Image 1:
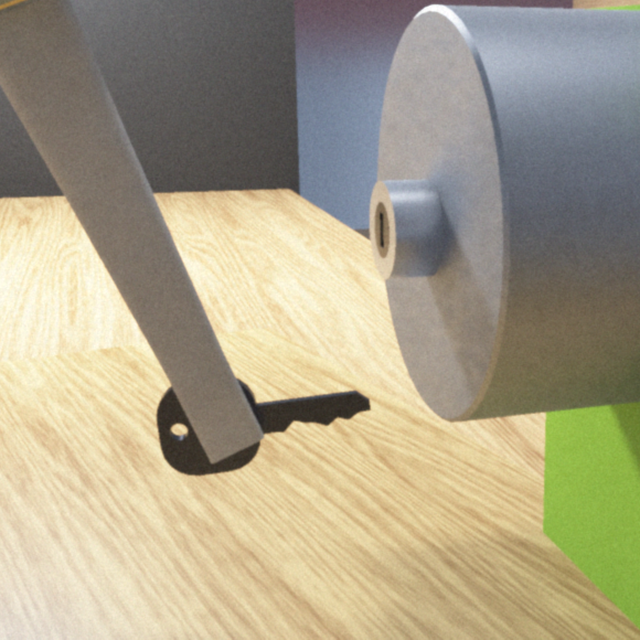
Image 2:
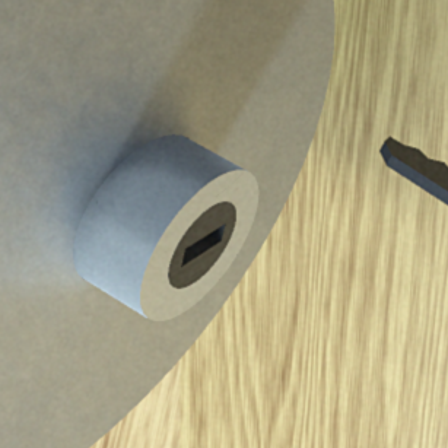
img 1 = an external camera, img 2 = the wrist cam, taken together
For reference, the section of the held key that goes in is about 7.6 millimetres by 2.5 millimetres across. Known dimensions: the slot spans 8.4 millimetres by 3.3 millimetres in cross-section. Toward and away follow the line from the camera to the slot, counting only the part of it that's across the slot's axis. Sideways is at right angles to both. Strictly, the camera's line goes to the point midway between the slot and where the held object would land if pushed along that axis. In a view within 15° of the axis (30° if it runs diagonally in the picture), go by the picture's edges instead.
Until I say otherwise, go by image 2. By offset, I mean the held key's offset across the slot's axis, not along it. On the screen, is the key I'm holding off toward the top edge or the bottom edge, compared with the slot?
top

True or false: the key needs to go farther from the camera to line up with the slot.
False

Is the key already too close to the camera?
No

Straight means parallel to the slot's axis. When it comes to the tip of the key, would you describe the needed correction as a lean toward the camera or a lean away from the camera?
Away

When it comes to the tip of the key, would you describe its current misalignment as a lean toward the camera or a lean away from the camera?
Toward

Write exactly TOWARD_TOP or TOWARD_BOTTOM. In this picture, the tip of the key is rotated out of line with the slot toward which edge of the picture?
TOWARD_TOP
